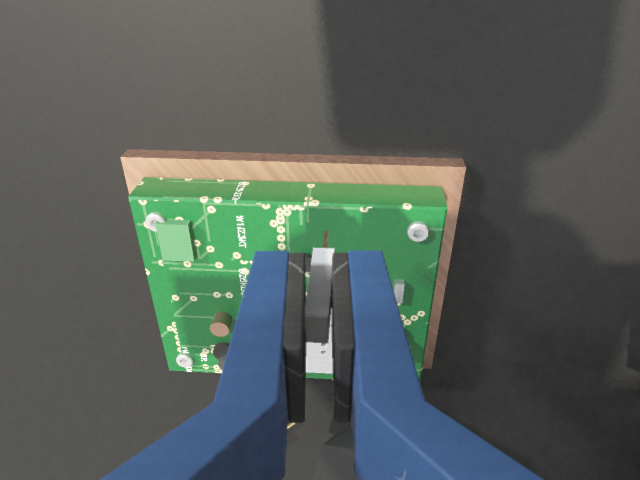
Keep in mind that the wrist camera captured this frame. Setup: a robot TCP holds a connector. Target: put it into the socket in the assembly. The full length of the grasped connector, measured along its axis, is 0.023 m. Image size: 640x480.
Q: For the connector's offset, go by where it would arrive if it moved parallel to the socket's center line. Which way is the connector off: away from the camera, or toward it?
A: toward

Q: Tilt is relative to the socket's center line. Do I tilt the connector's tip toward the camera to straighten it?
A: No.

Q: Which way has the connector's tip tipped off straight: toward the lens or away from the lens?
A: Toward the lens, by 4°.

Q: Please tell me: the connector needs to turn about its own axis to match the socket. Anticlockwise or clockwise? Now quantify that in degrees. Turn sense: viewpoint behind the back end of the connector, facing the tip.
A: 0°

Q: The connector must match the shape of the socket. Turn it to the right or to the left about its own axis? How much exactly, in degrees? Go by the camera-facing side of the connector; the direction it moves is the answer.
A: 0°

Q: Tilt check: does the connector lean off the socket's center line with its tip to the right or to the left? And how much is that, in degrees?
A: 0°

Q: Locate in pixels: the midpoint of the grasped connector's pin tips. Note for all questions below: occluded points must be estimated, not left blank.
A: (326, 237)

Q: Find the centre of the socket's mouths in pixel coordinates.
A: (323, 349)

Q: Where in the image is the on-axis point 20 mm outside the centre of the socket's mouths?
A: (317, 422)

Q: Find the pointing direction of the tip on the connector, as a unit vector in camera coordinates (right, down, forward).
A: [0.07, -0.60, 0.79]

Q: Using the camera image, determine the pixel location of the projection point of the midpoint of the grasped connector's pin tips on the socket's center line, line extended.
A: (321, 371)

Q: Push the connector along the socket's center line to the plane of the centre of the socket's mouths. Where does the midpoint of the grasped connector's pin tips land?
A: (328, 218)
